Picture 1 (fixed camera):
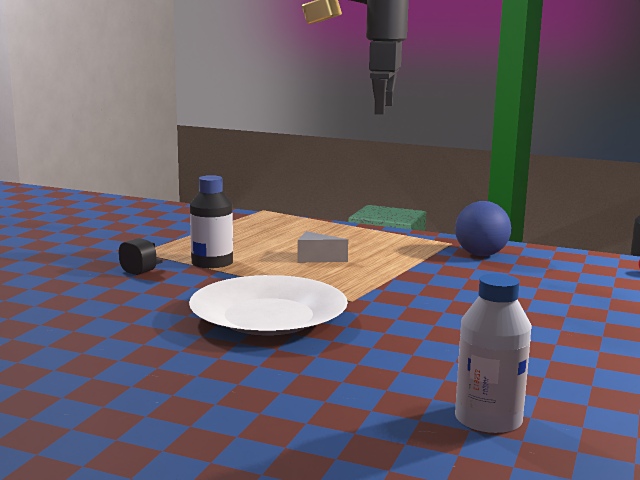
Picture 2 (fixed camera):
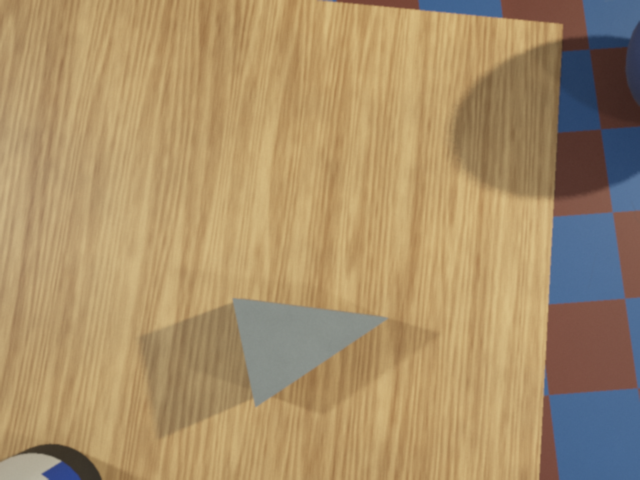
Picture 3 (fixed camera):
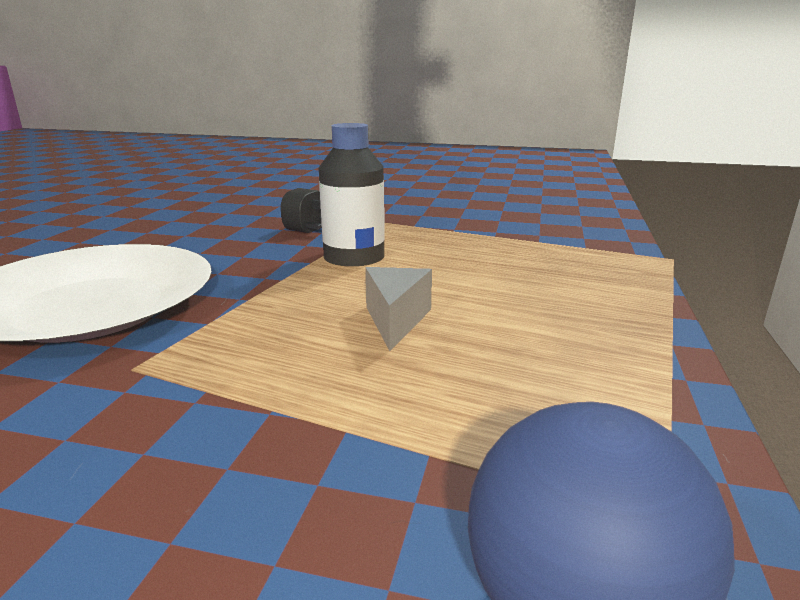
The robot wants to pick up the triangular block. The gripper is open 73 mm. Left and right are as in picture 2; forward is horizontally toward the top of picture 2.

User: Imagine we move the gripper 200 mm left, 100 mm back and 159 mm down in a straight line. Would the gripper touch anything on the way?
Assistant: Yes
